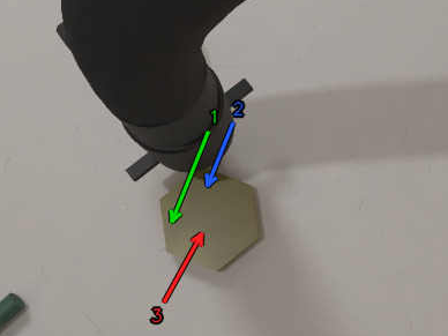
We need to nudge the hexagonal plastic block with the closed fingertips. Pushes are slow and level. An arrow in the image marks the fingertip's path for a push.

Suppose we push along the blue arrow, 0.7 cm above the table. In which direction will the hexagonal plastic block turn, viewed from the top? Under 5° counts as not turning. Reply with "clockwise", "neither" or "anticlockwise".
anticlockwise
